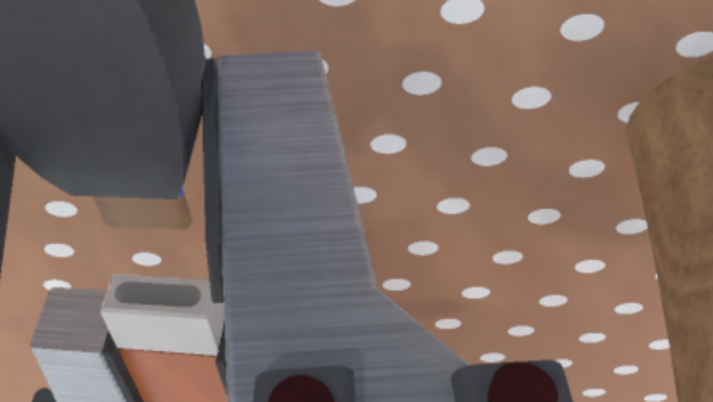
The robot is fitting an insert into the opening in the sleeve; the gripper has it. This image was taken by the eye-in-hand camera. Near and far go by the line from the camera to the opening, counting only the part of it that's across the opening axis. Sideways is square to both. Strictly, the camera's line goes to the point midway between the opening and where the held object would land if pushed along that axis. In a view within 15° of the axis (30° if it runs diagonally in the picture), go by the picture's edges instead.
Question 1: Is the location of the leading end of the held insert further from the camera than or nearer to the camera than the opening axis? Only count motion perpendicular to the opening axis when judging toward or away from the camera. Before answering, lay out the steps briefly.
Tip at (148, 221), opening at (157, 294)
Gap along the axis ≈ 20.5 mm
Pushed straight in, it lands at (187, 325)
Its miss has a component of 40.6 px nearer to the camera
Scale that way ≈ 6.8 px/mm
Offset = 40.6 / 6.8 = 6.0 mm
=> nearer

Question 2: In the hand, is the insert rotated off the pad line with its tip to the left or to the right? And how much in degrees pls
right, 7°

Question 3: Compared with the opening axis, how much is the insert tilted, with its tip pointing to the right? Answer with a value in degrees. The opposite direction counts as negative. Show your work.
Tip at (148, 221)
20 mm back along its center line: (98, 87)
If it were straight, that would be at (97, 87)
The difference has a component of 0.9 px to the right
At about 11.22 px/mm, that's 0.9 / 11.22 = 0.1 mm
Its rear end leans asin(0.1 / 20) = 0° that way
=> 0

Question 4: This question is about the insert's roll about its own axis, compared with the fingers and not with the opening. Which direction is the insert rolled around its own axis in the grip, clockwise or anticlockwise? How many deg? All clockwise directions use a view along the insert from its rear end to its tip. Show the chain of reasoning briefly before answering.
Across its tip, its midline runs from (106, 220) to (190, 223)
Square in the fingers, that would run from (105, 227) to (190, 215)
So it's rolled about 12° clockwise
=> clockwise, 12°

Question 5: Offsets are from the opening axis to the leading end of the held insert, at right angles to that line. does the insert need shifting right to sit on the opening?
no
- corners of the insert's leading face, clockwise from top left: (108, 213), (191, 216), (188, 230), (104, 226)
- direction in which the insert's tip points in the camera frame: [0.14, 0.67, 0.73]
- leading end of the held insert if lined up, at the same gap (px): (115, 189)
